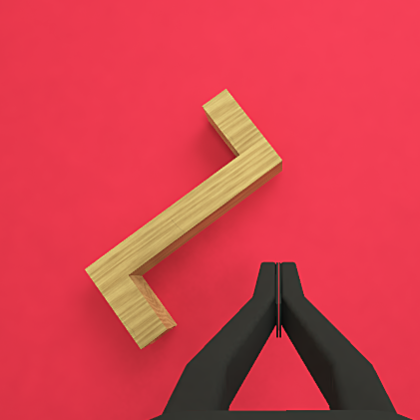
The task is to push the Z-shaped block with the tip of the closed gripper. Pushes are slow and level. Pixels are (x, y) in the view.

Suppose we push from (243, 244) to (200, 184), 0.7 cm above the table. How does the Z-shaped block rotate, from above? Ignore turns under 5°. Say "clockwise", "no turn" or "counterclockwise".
counterclockwise
